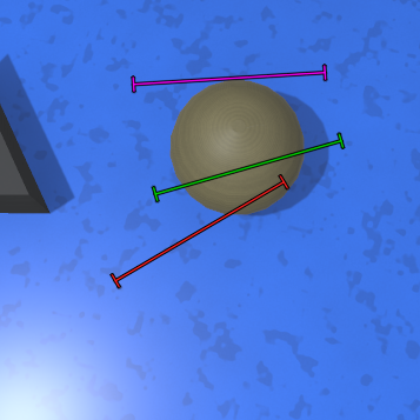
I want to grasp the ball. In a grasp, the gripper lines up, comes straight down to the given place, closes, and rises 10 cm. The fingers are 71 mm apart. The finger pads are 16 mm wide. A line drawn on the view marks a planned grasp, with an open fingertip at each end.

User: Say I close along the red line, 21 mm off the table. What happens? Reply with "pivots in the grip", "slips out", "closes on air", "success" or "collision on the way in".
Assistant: collision on the way in
